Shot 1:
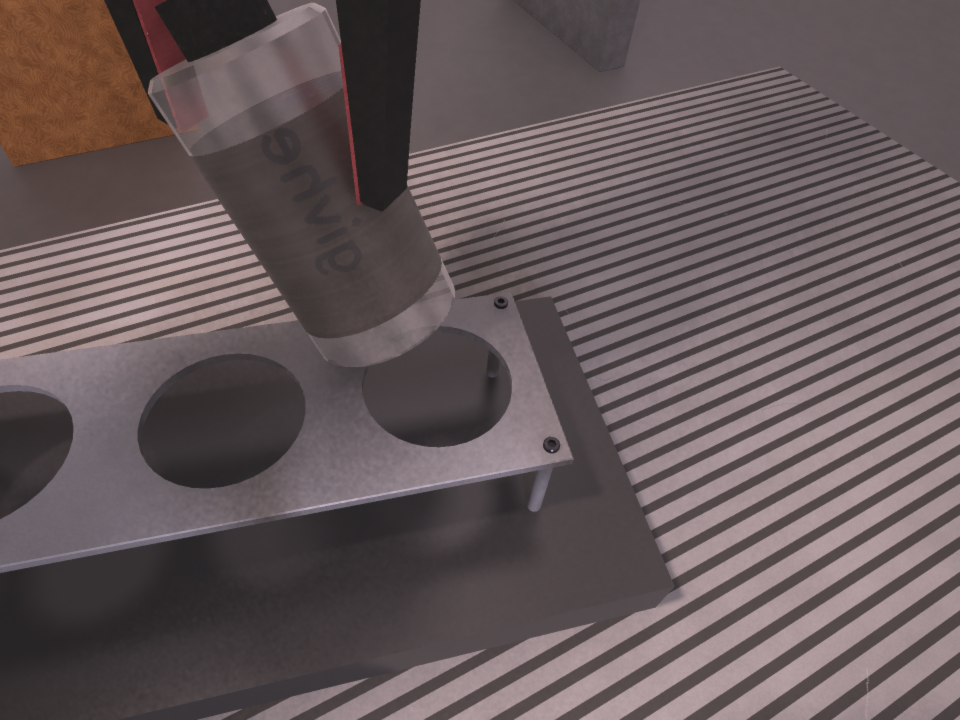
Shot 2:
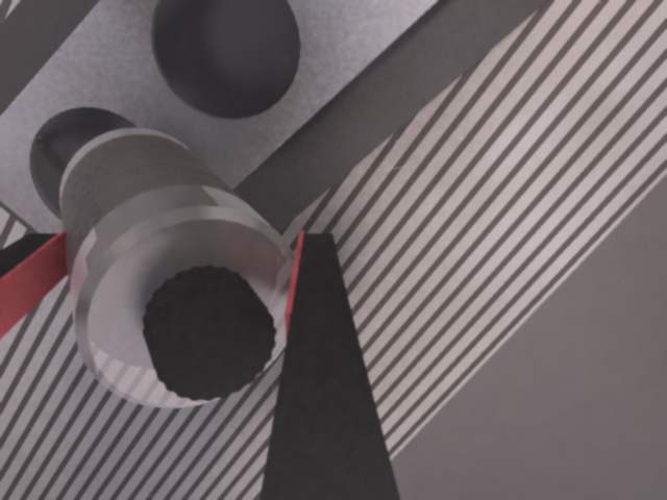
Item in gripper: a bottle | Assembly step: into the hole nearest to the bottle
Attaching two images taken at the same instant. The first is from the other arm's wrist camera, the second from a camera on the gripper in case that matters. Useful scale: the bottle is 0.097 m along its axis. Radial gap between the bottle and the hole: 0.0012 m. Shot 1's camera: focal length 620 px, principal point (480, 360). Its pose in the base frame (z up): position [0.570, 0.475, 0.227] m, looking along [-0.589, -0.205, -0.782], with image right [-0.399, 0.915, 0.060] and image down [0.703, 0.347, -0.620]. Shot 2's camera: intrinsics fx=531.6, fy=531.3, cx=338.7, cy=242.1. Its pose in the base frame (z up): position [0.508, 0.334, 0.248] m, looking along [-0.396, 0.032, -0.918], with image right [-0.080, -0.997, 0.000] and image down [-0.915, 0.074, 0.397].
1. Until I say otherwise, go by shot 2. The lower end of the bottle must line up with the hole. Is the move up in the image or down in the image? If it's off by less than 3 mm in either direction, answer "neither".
neither

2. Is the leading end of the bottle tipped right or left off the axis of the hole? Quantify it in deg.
Left, 27.4°

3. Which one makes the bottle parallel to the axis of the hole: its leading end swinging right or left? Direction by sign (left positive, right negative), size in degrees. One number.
-27.4

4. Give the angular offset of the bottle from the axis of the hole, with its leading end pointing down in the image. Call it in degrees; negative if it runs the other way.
-0.4
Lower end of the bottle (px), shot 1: (389, 321)
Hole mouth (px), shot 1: (437, 382)
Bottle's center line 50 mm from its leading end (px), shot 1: (308, 176)
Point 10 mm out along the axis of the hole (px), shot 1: (438, 363)
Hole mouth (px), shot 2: (98, 175)
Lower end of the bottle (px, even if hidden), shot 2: (137, 196)
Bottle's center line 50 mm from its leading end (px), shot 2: (167, 252)
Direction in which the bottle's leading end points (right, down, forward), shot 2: [-0.46, -0.36, 0.81]
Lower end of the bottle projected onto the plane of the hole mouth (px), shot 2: (153, 182)
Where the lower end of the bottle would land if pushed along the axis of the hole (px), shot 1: (391, 353)

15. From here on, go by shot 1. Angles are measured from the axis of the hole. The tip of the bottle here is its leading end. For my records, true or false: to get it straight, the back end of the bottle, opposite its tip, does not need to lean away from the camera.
True
